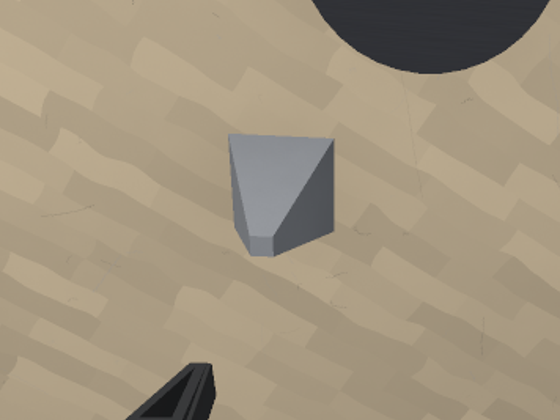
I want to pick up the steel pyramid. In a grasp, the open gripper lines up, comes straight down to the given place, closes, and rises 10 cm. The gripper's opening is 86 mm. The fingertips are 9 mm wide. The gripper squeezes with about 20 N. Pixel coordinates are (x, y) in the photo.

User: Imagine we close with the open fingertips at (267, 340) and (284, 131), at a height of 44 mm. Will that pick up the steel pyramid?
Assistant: Yes
